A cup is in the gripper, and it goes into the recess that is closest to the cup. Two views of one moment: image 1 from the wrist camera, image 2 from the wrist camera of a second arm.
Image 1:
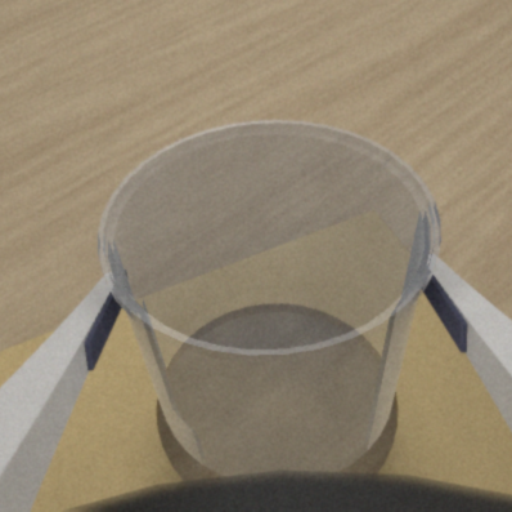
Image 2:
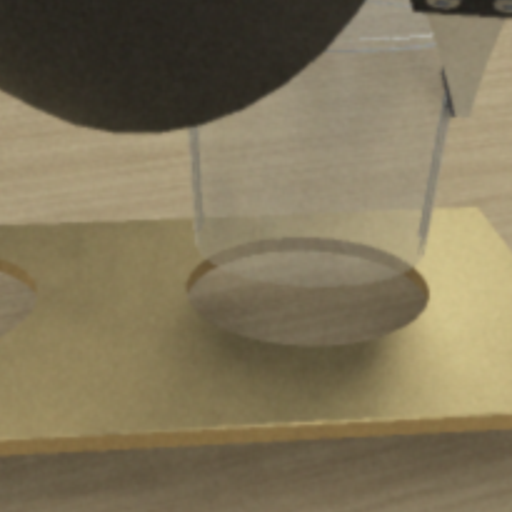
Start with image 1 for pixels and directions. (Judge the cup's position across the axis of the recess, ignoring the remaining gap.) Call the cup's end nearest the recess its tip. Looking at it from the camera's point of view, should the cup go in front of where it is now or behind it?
behind
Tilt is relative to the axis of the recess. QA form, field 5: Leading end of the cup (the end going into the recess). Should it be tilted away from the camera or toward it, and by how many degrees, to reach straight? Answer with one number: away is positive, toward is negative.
3°
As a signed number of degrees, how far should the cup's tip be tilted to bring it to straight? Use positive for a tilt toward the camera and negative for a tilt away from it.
-3°
